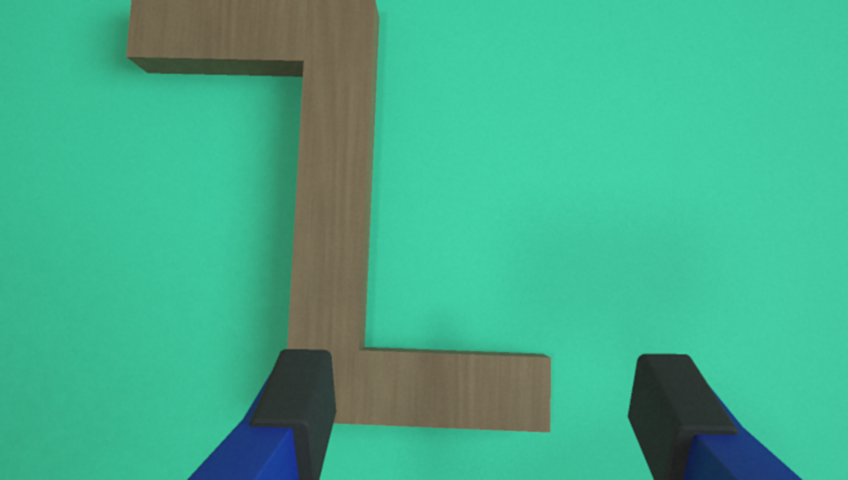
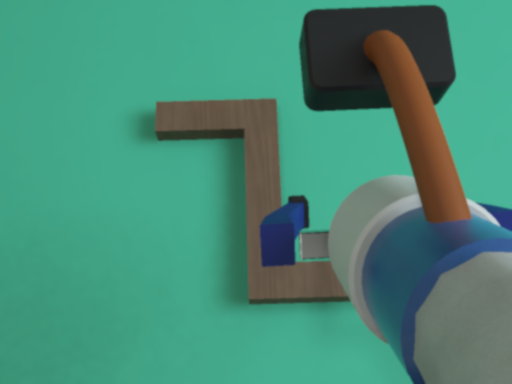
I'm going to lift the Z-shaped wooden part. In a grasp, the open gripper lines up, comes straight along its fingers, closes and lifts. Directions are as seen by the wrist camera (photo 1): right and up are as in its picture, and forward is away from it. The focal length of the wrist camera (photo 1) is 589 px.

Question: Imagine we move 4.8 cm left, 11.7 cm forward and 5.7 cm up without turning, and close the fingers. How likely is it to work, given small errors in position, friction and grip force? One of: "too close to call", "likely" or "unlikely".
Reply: likely
